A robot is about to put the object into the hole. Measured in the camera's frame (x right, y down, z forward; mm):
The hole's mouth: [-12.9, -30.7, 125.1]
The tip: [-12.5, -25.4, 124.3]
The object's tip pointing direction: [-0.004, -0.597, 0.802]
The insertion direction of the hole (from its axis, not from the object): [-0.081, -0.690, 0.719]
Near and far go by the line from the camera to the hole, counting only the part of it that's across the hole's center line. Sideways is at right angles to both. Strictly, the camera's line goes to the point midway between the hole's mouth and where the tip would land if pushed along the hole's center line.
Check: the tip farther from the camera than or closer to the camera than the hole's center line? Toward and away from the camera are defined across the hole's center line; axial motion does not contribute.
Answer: farther

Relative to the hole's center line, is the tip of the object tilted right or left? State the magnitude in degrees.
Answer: right, 5°

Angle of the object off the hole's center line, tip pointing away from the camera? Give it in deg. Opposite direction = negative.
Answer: 7

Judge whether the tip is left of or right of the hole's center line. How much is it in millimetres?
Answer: right, 0.2 mm
